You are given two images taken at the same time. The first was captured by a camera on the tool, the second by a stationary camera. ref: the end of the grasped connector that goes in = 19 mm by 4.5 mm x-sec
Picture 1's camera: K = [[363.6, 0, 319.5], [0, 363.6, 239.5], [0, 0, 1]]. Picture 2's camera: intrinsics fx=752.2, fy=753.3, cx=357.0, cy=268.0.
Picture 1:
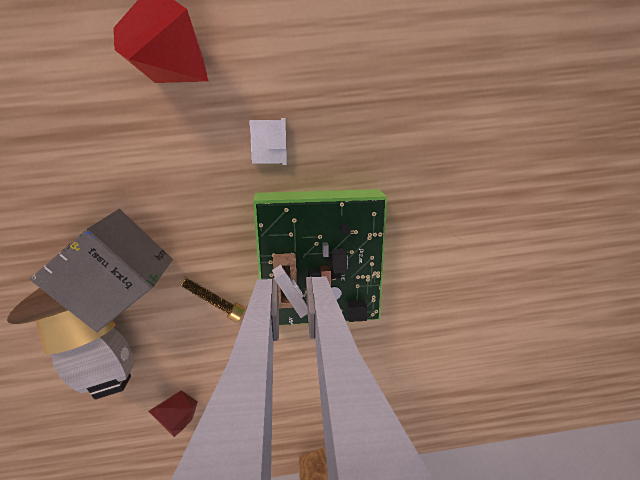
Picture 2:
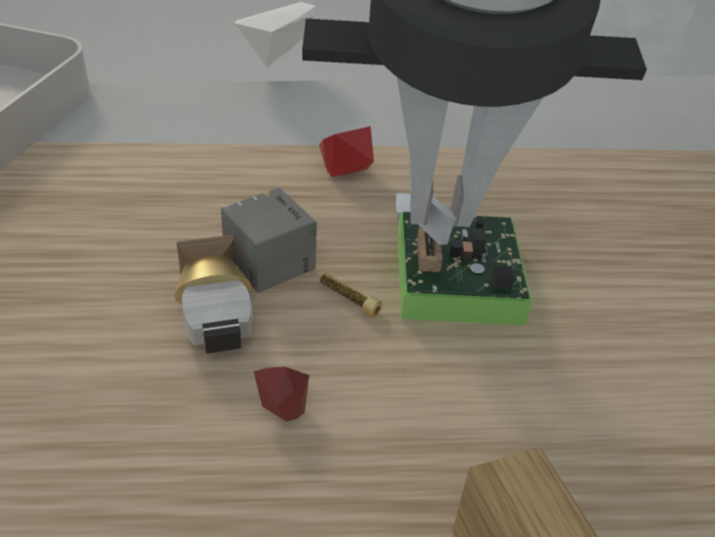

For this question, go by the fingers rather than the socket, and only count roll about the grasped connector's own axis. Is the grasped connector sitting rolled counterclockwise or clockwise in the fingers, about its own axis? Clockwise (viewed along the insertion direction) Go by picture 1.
counterclockwise

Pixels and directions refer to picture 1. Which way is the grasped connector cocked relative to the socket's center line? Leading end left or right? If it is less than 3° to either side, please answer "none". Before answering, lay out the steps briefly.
Leading end at (287, 283)
10 mm back along its center line: (290, 291)
If it were straight, that would be at (287, 294)
The difference has a component of 3.1 px right
At about 2.36 px/mm, that's 3.1 / 2.36 = 1.3 mm
Its rear end leans asin(1.3 / 10) = 7° that way, so its leading end points left
=> left

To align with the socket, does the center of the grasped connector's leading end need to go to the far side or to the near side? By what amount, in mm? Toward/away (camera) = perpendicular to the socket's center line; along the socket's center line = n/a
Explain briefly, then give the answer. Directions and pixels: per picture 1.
Picture 1: leading end at (287, 283), socket at (285, 284)
Picture 2: leading end at (432, 235), socket at (430, 243)
Let g be the gap along the axis, d the offset away from picture 1's camera, and s the offset to the right in picture 1
s ≈ 0.9 mm
In picture 1 it looks -0.3 mm out along the axis: 0.46 g + 0.89 d - 0.01 s = -0.3
In picture 2 it looks 4.4 mm out along the axis: 0.79 g - 0.61 d + 0.08 s = 4.4
Solving: g = 3.7 mm, d = -2.3 mm
=> 2.3 mm to the far side

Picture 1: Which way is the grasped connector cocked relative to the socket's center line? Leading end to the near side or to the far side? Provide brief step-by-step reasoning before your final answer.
If it were straight, the grasped connector would be seen about 27° from end-on
It's seen about 19° from end-on
Its rear end leans 27 - 19 = 8° to the near side, so its leading end points to the far side
=> far side

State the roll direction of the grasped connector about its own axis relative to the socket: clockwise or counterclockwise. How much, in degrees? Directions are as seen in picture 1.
29° counterclockwise

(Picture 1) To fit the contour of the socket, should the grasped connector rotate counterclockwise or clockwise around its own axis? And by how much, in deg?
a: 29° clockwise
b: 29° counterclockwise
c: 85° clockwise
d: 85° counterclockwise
a

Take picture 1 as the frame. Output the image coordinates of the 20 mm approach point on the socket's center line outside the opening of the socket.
(285, 306)

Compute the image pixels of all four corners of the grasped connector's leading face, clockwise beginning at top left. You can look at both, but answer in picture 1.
(272, 269), (280, 264), (302, 297), (294, 302)

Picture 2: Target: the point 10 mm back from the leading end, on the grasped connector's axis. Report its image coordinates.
(437, 217)

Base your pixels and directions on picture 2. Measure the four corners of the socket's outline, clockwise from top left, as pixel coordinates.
(424, 231), (433, 231), (436, 256), (426, 255)

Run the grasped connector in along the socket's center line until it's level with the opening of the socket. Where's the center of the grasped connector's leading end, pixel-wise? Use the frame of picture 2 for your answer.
(431, 240)

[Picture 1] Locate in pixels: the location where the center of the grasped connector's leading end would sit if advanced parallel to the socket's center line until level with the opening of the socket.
(287, 280)

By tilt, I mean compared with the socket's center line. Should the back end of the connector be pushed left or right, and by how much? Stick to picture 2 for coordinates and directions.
Left, 6°

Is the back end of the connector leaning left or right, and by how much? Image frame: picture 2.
Right, 6°

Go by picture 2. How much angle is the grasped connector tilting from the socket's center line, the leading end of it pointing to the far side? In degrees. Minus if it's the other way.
-10

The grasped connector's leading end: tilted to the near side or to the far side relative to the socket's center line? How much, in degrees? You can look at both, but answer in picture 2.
10° to the near side
